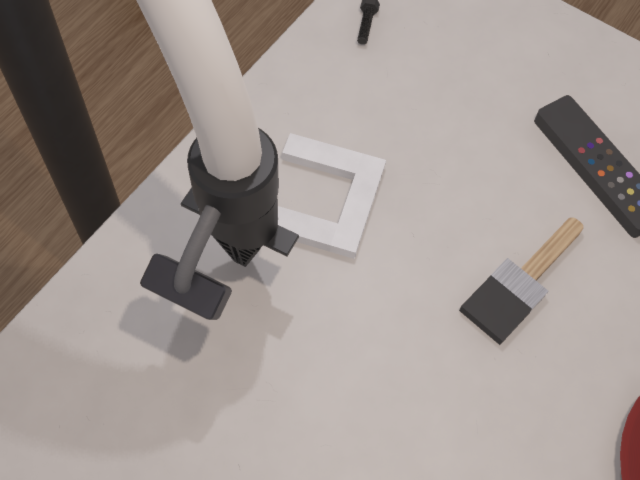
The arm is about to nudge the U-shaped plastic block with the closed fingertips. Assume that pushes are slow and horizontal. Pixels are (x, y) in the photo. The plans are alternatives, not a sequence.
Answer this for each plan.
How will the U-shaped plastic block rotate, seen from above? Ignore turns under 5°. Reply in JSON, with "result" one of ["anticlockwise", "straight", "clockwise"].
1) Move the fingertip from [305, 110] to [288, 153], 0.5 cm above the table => {"result": "anticlockwise"}
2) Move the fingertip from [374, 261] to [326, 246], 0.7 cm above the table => {"result": "clockwise"}
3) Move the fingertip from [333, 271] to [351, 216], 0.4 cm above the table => {"result": "anticlockwise"}
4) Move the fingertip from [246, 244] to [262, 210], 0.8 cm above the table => {"result": "clockwise"}
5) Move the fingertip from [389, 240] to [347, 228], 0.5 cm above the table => {"result": "clockwise"}
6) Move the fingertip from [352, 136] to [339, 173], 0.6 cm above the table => {"result": "straight"}
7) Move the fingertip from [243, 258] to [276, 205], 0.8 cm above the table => {"result": "clockwise"}
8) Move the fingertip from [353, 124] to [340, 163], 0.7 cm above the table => {"result": "straight"}
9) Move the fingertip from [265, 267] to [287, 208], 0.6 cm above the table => {"result": "clockwise"}
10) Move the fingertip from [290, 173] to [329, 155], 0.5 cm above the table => {"result": "clockwise"}
